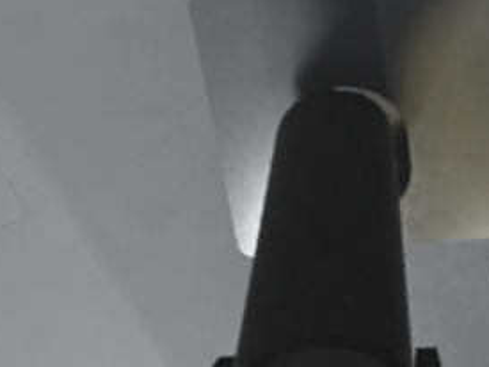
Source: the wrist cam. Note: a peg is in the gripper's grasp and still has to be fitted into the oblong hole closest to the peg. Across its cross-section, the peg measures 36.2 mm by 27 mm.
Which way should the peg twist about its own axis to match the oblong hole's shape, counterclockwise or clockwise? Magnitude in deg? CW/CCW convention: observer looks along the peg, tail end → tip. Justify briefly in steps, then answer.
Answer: Across its tip, its midline runs from (285, 160) to (389, 146)
Matched to the oblong hole, that would run from (285, 160) to (389, 146)
So it's rolled about 0°
=> 0 degrees
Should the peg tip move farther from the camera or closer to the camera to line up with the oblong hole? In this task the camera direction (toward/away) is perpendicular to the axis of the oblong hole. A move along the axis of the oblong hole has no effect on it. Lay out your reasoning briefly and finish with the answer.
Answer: Tip at (337, 153), oblong hole at (350, 155)
Gap along the axis ≈ 8.1 mm
Pushed straight in, it lands at (341, 133)
Its miss has a component of 20.8 px closer to the camera
Scale that way ≈ 3.44 px/mm
Offset = 20.8 / 3.44 = 6.0 mm
=> Farther
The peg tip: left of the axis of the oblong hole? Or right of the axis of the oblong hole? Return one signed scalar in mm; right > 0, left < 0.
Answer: -3.2
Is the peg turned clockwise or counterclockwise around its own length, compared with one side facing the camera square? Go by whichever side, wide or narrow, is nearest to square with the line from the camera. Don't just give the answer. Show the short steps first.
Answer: Across its tip, its midline runs from (285, 160) to (389, 146)
Square to the camera, that would run from (284, 153) to (389, 153)
So it's rolled about 9° counterclockwise
=> Counterclockwise
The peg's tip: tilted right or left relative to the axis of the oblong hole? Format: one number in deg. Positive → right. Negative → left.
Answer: -5
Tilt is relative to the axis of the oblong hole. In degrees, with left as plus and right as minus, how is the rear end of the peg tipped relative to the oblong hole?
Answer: -5°
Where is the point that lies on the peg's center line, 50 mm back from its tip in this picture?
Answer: (330, 334)
